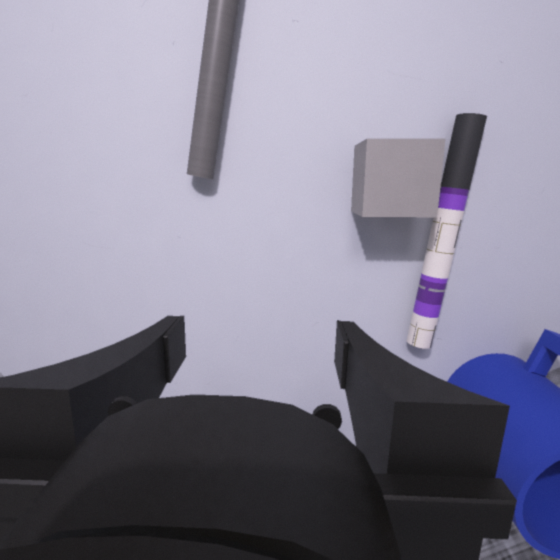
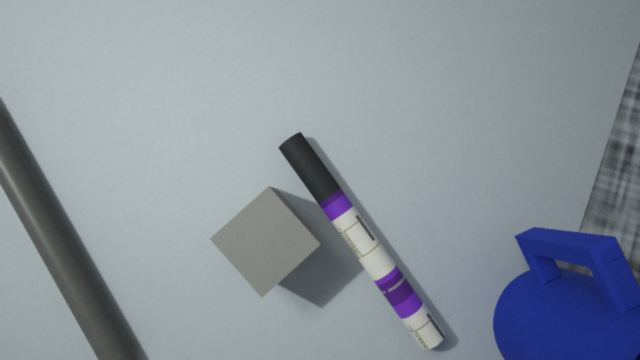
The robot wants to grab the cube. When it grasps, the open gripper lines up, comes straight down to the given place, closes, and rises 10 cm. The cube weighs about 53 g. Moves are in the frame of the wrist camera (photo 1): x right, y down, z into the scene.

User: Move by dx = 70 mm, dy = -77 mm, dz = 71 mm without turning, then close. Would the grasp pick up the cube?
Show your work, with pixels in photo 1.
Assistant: Open fingertips: [341, 180] and [441, 182]
Their height above the table: 20 mm
Way in: clear.
The fingers overlap it by 19 mm from their tips.
Width at the pads: 38 mm
Once gripped, the pads press on it head-on.
Weight: about 53 g
Center of mass: [392, 179], 1 mm horizontally from the middle of where it's gripped
The pads can hold that.
Answer: Yes

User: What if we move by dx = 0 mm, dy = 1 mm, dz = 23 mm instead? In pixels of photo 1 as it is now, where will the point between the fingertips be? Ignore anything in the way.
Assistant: [262, 332]
